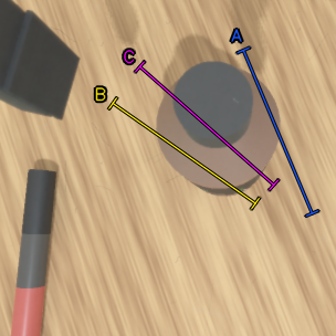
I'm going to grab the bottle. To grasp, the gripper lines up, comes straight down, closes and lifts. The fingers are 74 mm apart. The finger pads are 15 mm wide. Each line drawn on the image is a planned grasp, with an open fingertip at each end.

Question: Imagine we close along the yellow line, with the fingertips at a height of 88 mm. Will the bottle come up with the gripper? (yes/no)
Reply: no
